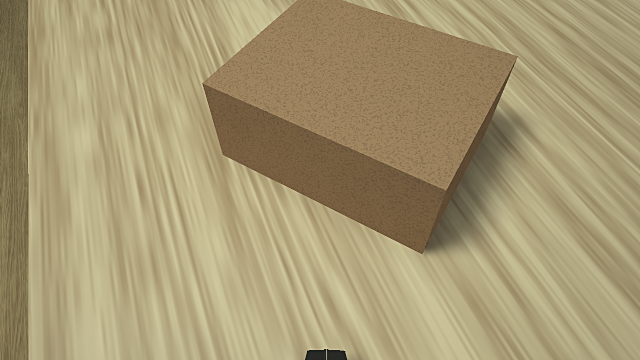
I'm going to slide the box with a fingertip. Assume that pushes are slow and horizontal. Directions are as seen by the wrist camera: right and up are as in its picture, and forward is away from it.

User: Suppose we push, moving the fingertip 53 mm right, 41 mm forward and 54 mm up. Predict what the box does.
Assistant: It slides, and turns counterclockwise by about 20° (seen from above).

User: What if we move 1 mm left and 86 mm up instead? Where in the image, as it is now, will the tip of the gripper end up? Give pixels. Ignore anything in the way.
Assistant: (323, 97)
